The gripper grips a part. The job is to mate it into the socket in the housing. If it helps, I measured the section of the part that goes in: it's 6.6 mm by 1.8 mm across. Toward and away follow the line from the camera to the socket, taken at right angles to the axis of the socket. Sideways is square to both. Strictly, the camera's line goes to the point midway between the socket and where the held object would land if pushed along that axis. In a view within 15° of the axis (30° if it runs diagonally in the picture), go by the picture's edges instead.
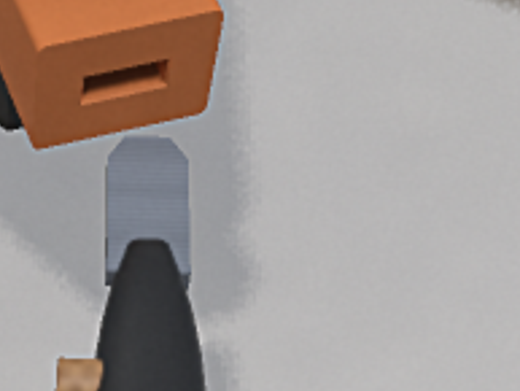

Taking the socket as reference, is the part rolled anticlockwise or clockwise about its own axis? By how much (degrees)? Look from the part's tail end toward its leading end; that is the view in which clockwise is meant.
0 deg
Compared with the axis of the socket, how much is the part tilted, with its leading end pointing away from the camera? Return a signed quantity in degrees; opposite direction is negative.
10
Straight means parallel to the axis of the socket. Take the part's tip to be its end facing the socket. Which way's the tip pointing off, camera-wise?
Away from the camera.
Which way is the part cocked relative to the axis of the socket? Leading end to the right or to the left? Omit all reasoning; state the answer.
Right
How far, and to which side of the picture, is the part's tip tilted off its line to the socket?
17° to the right
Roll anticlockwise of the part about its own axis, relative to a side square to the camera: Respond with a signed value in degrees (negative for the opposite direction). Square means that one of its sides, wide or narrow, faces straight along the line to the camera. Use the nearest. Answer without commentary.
-6
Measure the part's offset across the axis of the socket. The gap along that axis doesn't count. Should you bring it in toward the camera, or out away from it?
In toward the camera
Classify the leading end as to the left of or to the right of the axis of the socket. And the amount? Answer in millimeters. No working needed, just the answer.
0 mm
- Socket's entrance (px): [125, 82]
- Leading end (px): [146, 140]
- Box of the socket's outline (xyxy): [82, 60, 169, 103]
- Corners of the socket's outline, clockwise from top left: [84, 78], [169, 60], [165, 85], [82, 103]
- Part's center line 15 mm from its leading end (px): [147, 275]
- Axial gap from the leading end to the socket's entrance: 6 mm
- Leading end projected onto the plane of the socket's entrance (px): [124, 94]
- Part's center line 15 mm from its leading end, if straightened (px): [209, 274]
